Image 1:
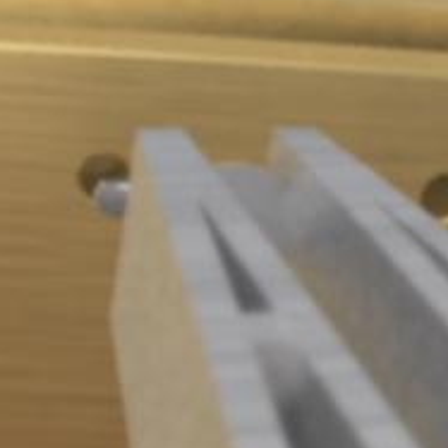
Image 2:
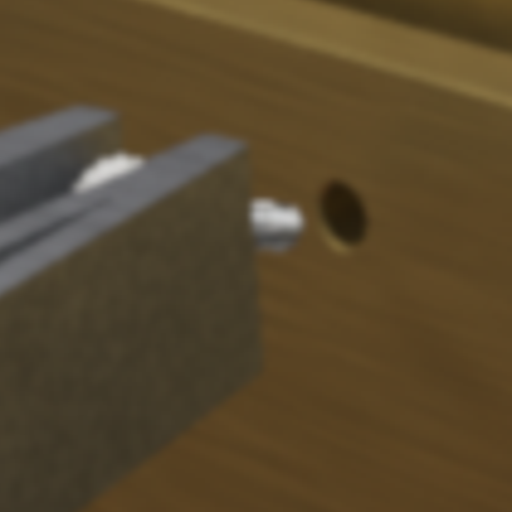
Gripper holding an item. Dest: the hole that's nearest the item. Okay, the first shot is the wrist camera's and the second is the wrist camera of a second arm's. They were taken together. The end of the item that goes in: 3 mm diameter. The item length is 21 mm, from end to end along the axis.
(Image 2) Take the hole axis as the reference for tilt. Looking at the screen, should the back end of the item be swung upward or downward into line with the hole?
downward
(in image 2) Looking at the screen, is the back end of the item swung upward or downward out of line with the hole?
upward
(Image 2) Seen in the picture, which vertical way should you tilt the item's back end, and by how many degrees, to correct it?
Down, 9°
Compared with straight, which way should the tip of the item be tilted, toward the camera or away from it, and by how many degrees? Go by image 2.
Toward the camera, 25°
